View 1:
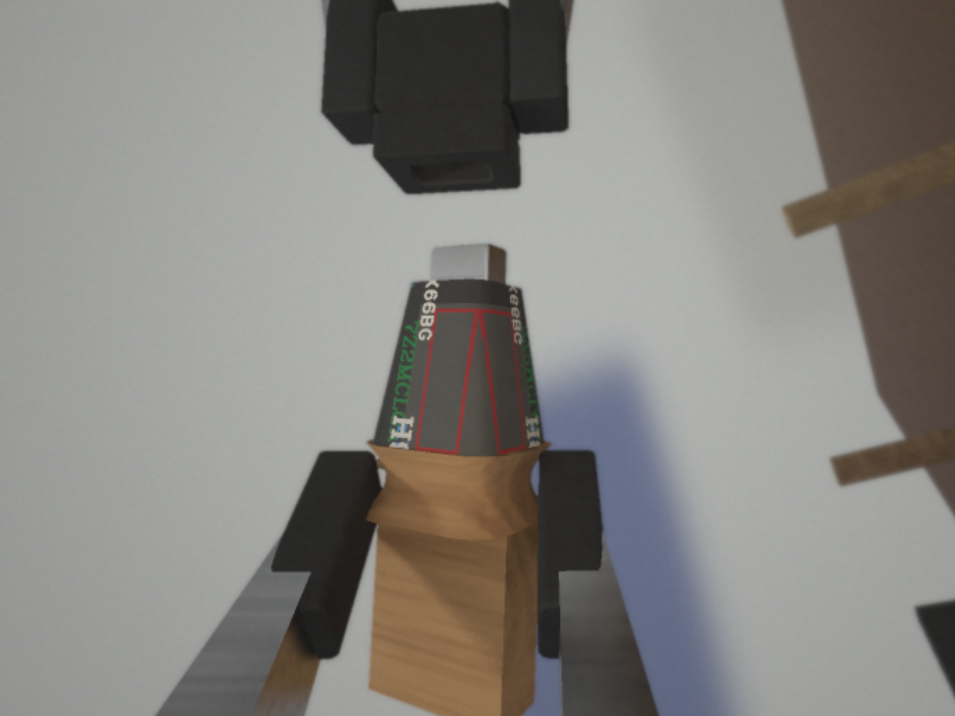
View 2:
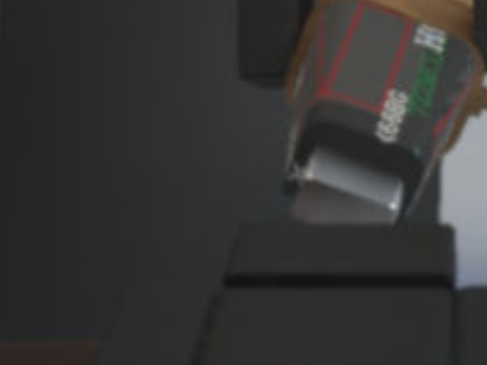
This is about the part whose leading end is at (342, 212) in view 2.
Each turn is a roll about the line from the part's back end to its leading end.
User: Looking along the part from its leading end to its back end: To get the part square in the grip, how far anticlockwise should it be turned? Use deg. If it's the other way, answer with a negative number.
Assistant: 27.3
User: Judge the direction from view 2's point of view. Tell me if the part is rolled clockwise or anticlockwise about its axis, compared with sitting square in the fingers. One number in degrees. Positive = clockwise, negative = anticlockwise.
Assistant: 27.3
